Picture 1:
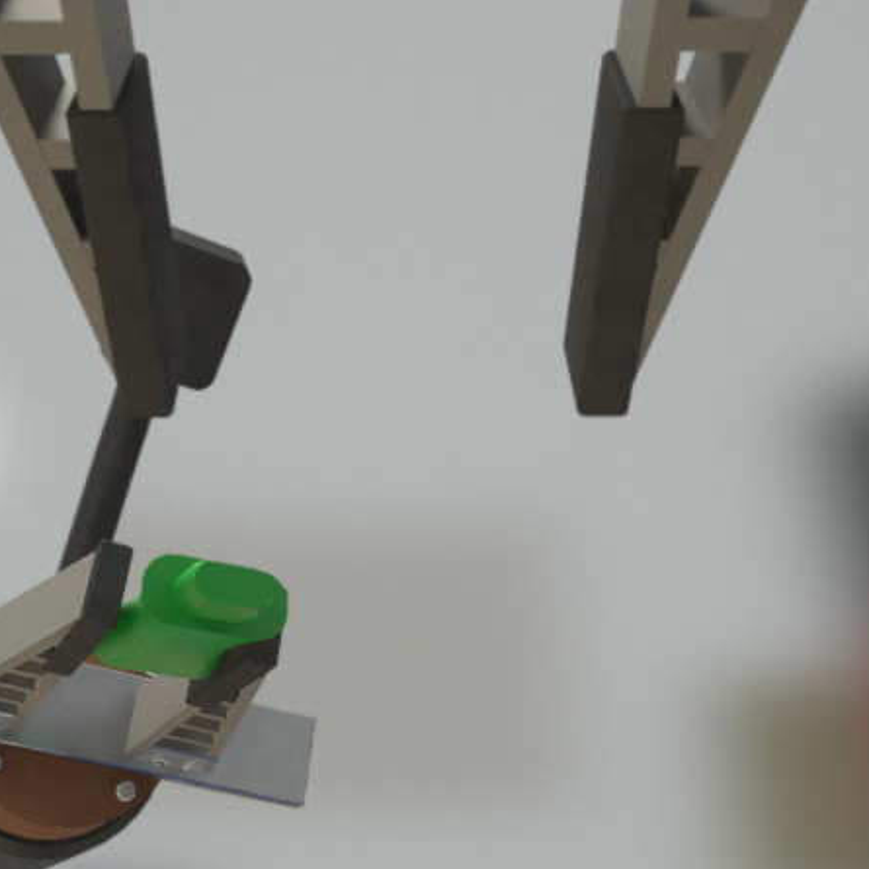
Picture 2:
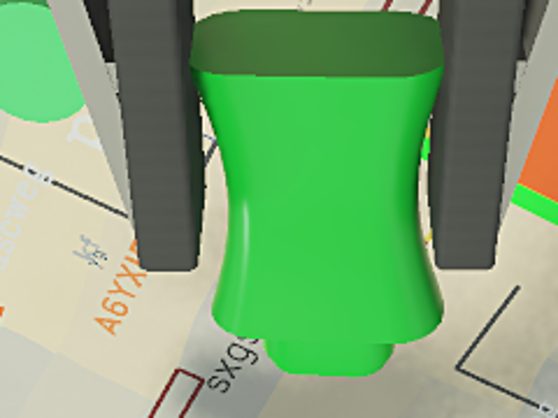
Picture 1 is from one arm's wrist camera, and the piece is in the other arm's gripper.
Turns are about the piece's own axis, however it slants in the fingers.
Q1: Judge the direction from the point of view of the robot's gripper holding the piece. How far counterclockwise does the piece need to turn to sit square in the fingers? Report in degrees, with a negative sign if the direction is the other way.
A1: 5
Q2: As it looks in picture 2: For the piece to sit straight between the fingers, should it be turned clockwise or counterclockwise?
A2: counterclockwise
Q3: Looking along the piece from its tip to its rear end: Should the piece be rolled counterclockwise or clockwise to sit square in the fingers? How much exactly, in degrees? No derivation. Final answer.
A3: clockwise, 5°
